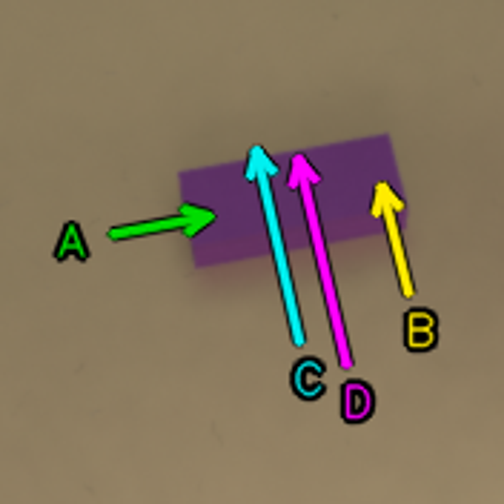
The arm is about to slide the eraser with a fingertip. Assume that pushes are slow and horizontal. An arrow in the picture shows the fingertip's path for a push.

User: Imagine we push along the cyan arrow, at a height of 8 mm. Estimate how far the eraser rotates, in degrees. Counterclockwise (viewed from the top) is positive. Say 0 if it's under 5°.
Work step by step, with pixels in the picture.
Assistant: The push goes from (299, 341) to (256, 151).
In the picture, it goes mostly up.
The center of mass is at (292, 200).
The push's line passes left of the center of mass.
Pushing up, left of the center of mass, turns it clockwise.
Answer: -56
